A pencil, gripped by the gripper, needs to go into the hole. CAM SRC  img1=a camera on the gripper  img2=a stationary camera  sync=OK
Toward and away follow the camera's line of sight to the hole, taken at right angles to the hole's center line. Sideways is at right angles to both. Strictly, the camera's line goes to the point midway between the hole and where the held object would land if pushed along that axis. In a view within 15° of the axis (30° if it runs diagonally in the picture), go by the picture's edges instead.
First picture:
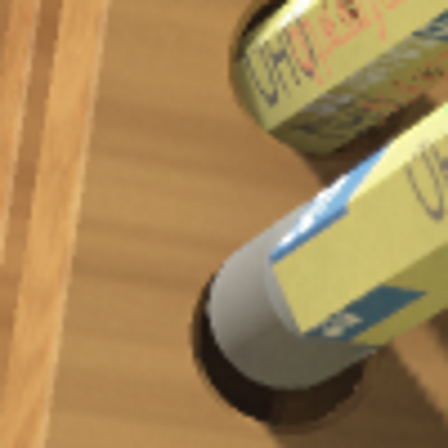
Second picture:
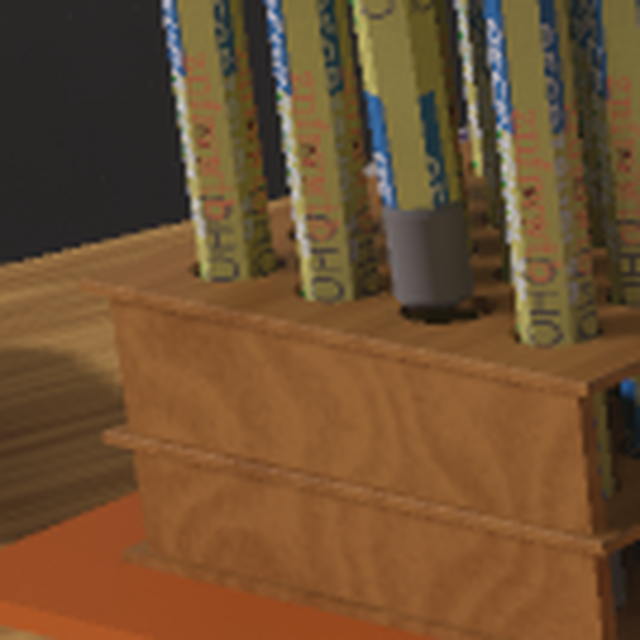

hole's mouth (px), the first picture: (288, 338)
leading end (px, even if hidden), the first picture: (282, 314)
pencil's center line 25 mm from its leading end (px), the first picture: (402, 236)
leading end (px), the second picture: (435, 300)
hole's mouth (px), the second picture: (448, 308)
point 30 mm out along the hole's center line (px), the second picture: (424, 98)
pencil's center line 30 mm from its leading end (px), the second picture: (404, 87)
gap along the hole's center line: 1.3 mm
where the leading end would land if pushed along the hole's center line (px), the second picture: (436, 309)
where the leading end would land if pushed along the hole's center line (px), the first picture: (276, 317)

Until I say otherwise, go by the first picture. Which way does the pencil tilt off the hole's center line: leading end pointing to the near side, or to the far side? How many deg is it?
near side, 2°

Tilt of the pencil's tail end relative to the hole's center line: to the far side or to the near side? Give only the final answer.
far side

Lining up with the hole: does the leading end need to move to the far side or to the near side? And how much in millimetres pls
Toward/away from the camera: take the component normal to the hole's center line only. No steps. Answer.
0.0 mm

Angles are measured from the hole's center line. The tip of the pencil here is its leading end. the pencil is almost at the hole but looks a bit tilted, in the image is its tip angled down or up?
its tip is angled down.

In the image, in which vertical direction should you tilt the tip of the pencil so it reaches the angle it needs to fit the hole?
Up
